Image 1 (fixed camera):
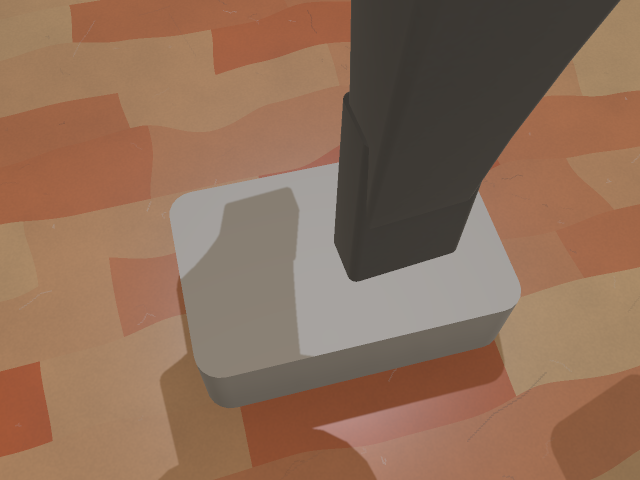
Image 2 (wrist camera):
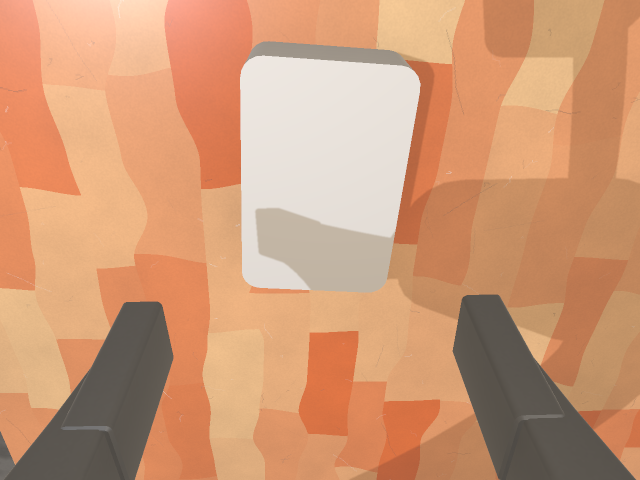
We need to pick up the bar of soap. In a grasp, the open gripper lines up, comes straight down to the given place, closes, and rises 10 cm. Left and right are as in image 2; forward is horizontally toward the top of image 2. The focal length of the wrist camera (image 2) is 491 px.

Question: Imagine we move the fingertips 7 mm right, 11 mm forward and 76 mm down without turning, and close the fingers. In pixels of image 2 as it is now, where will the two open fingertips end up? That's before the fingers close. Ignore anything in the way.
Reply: [234, 159] and [423, 156]

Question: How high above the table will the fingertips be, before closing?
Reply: 9 mm

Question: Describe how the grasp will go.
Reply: It's held firmly, and lifts cleanly.

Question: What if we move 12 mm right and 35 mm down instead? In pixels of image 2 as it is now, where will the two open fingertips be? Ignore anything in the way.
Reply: [239, 249] and [466, 245]

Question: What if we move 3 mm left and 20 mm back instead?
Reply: [171, 391] and [435, 385]

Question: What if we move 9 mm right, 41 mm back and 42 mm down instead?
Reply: [241, 339] and [432, 334]
